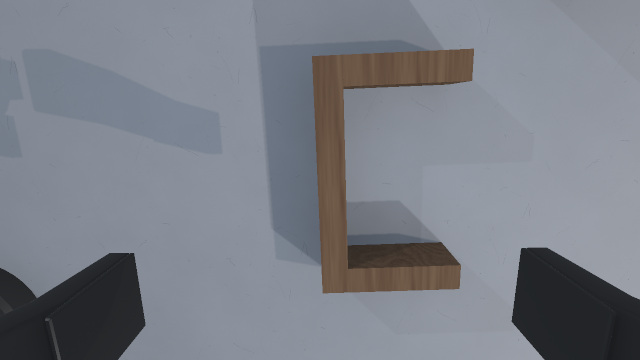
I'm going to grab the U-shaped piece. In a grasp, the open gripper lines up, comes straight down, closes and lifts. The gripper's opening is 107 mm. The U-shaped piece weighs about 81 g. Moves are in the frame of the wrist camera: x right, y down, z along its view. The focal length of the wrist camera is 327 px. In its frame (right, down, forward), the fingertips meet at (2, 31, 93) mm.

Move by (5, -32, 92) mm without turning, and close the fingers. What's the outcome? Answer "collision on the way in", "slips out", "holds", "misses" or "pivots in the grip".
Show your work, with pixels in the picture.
Open fingertips: (238, 178) and (427, 175)
Their height above the table: 27 mm
Way in: clear.
The fingers overlap it by 6 mm from their tips.
Width at the pads: 15 mm
Once gripped, the pads press on it head-on.
Weight: about 81 g
Center of mass: (364, 176), 21 mm horizontally from the middle of where it's gripped
The pads can hold that.
Answer: holds

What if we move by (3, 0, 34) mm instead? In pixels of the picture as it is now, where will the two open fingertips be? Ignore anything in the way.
(195, 260) and (469, 256)

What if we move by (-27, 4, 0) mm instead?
(48, 304) and (421, 300)

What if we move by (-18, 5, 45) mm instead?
(156, 264) and (408, 261)
